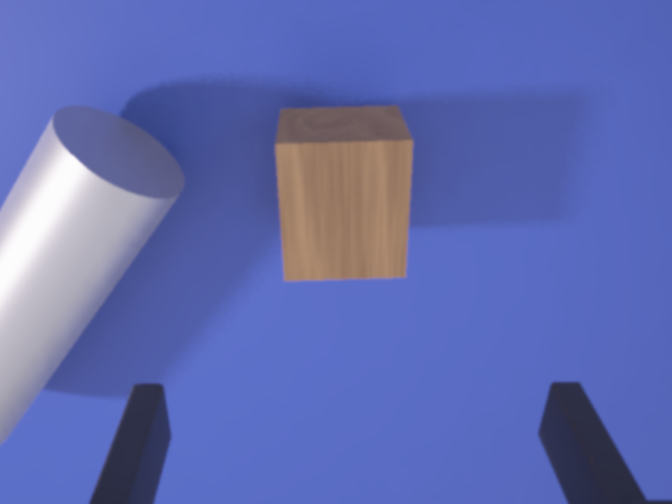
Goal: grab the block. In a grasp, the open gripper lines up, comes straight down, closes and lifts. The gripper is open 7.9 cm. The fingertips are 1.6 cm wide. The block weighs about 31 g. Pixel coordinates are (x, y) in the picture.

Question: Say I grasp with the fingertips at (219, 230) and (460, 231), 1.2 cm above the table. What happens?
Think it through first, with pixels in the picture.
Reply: Way in: clear.
The fingers overlap it by 2.0 cm from their tips.
Width at the pads: 3.6 cm
Once gripped, the pads press on it head-on.
Weight: about 31 g
Center of mass: (342, 191), 1.8 cm horizontally from the middle of where it's gripped
The pads can hold that.
Answer: It's held firmly, and lifts cleanly.
